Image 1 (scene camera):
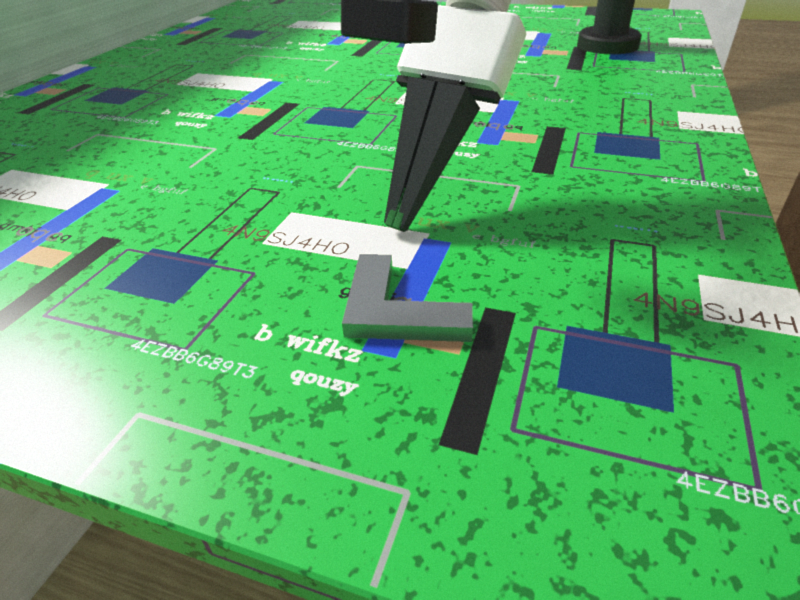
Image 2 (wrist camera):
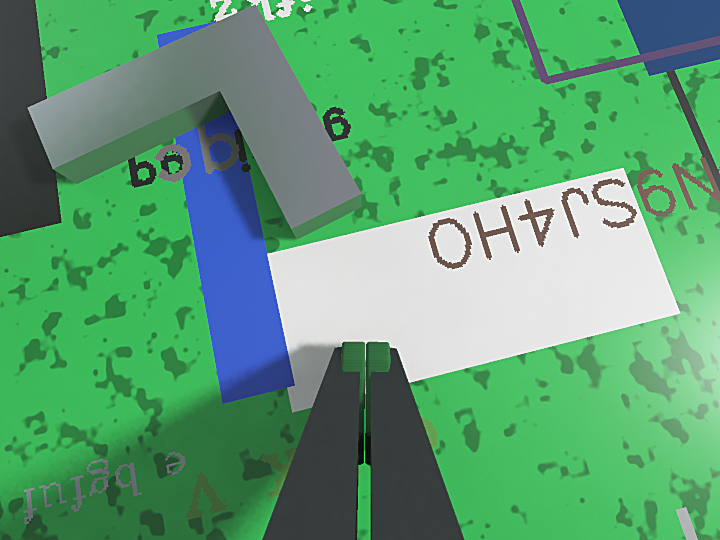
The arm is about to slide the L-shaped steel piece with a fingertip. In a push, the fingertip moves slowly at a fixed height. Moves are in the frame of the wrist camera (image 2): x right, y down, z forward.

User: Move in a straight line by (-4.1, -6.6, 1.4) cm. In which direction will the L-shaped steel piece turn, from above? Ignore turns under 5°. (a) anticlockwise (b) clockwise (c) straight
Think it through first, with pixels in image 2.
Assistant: The push goes from (365, 355) to (237, 145).
In image 2, it goes mostly up.
The center of mass is at (214, 115).
The push's line passes through the center of mass.
Pushing up, through the center of mass, slides it with almost no turn.
Answer: c

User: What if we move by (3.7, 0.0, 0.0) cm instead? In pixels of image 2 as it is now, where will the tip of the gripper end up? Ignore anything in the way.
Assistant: (491, 355)
